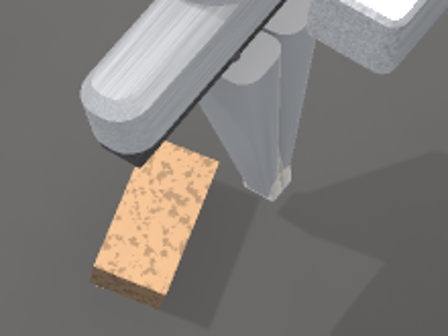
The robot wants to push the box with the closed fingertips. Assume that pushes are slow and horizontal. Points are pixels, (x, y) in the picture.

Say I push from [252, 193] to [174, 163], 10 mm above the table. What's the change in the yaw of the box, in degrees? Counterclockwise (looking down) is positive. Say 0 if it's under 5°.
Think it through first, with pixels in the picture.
In the picture, it goes mostly left.
The center of mass is at [153, 223].
The push's line passes above the center of mass.
Pushing left, above the center of mass, turns it counterclockwise.
Answer: 42
